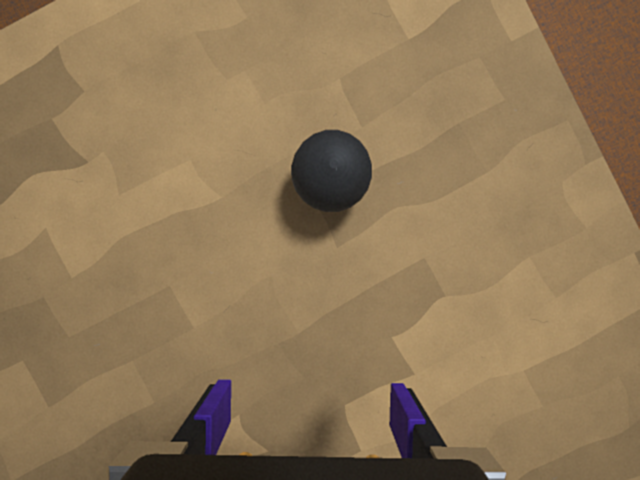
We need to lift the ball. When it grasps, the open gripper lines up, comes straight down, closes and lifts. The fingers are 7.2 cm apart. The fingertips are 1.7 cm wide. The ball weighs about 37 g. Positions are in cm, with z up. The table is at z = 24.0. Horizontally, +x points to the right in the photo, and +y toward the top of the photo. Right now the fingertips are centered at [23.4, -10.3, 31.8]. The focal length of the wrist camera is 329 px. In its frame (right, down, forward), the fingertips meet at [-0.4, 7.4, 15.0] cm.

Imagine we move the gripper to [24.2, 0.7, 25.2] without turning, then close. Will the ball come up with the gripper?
Yes.

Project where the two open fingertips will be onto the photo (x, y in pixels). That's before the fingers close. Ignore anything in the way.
[268, 181] and [380, 184]

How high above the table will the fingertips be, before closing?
1.2 cm

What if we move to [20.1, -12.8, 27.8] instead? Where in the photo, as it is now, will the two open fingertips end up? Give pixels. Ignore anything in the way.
[192, 407] and [316, 410]

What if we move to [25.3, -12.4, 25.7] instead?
[285, 383] and [396, 386]
